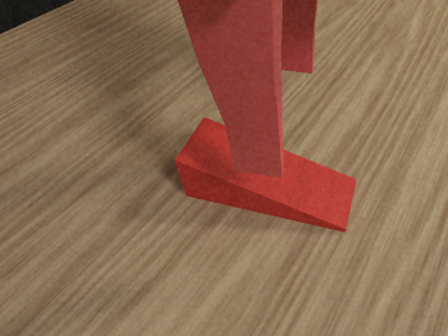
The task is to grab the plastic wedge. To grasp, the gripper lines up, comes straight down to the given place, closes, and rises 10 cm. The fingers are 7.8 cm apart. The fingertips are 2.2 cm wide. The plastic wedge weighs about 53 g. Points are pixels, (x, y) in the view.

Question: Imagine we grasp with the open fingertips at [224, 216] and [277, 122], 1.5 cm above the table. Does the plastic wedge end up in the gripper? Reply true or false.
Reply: true
